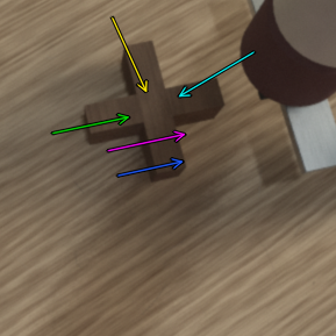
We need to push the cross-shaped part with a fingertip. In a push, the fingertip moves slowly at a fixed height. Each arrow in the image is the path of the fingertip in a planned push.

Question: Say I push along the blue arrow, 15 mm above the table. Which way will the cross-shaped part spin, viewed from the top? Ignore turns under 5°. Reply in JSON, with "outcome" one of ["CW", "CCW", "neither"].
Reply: {"outcome": "CCW"}
